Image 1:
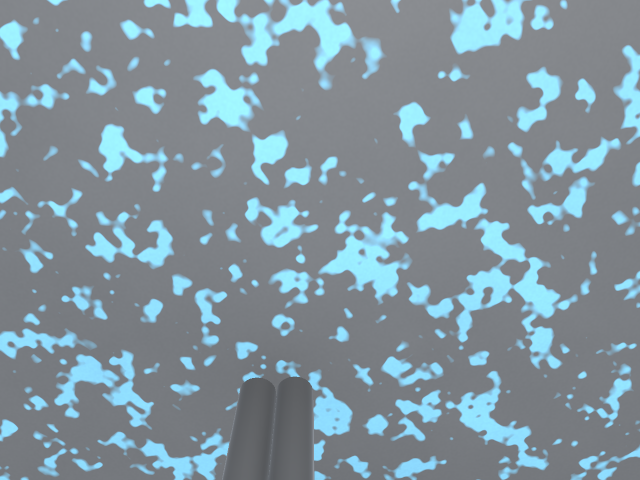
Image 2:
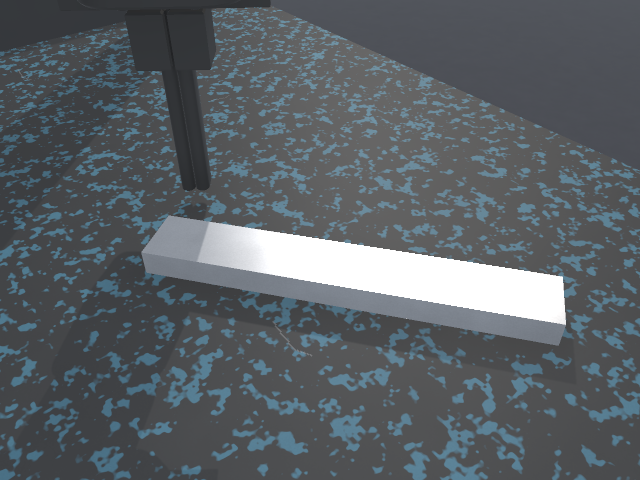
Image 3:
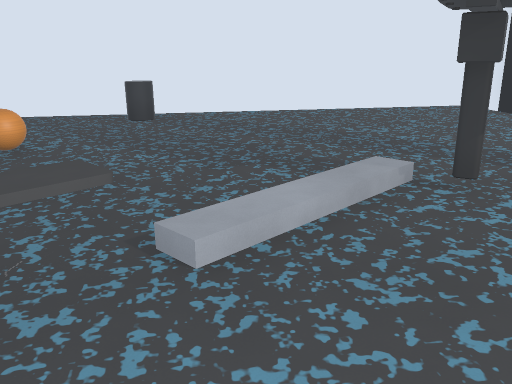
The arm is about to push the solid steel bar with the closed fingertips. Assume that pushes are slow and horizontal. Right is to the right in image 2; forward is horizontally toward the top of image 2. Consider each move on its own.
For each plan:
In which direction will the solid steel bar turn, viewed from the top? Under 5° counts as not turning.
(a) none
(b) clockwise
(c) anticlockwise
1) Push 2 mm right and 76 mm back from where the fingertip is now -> c
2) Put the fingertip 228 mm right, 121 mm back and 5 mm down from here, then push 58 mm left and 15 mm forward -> a
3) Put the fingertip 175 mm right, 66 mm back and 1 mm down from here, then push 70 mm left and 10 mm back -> b
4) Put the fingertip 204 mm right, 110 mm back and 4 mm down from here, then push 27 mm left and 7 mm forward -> a
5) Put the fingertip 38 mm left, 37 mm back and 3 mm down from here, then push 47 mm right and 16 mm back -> a
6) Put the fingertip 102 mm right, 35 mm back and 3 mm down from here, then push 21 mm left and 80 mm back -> b
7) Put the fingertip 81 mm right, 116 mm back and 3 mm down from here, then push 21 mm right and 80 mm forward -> c
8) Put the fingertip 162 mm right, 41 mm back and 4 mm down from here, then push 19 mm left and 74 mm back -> b
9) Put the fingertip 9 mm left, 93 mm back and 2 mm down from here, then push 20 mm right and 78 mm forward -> b
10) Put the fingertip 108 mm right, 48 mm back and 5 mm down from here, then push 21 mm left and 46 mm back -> b
